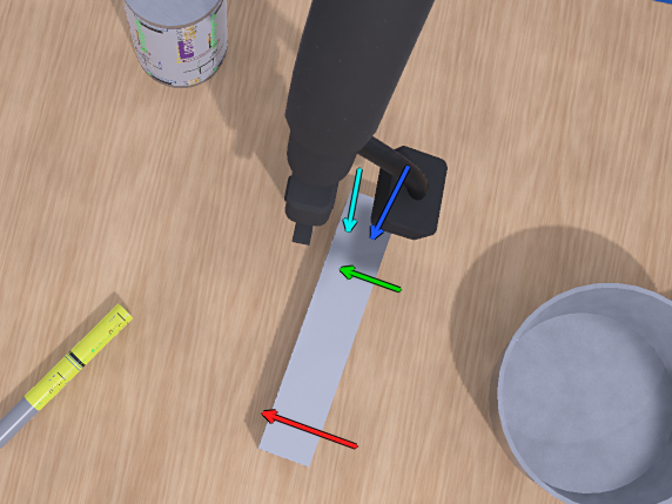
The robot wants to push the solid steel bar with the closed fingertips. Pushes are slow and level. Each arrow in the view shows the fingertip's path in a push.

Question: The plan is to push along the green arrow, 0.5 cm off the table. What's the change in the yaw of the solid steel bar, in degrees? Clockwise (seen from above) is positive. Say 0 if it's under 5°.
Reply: -18
